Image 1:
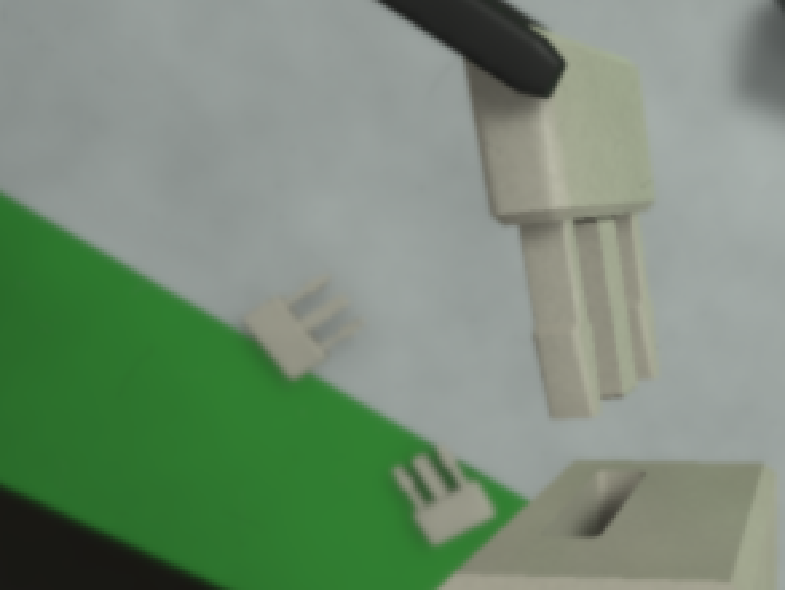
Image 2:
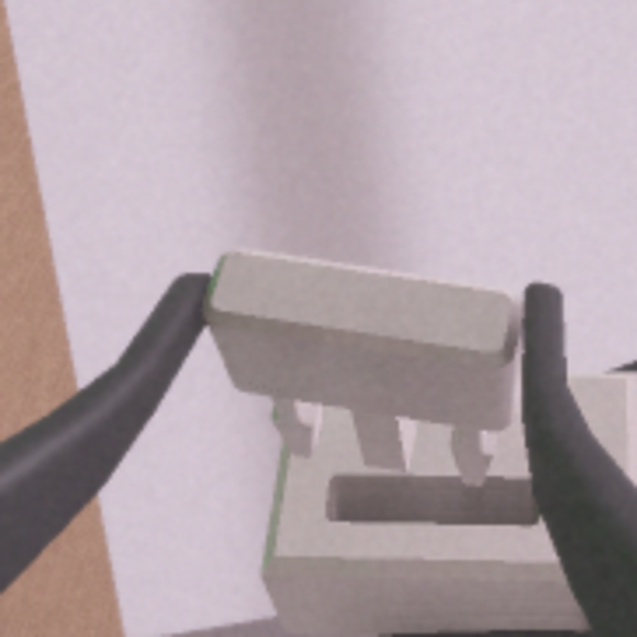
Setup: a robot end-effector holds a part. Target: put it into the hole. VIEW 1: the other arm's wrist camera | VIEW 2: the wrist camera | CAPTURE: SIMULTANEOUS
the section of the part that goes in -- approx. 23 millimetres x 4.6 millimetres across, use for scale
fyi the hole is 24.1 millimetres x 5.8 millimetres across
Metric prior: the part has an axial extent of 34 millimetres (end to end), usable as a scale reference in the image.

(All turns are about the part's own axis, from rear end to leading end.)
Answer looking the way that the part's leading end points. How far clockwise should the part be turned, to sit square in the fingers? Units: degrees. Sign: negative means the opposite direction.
-8
